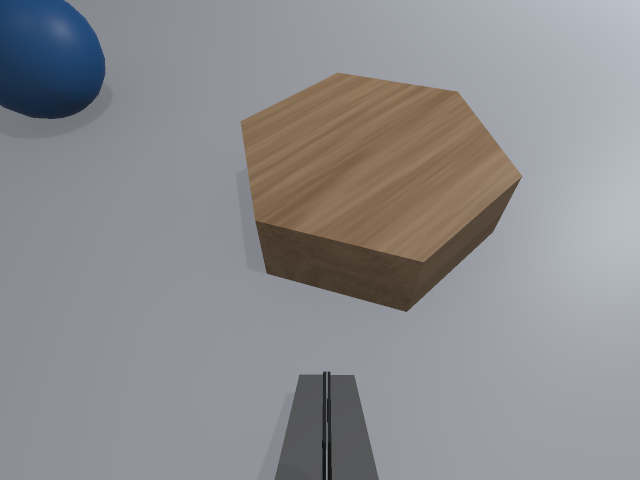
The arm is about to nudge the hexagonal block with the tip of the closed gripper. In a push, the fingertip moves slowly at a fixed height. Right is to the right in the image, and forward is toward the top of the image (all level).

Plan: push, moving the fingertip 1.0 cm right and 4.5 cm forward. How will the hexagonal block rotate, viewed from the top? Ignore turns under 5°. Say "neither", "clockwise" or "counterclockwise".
neither

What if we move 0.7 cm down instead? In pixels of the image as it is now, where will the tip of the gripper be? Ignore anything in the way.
(328, 402)
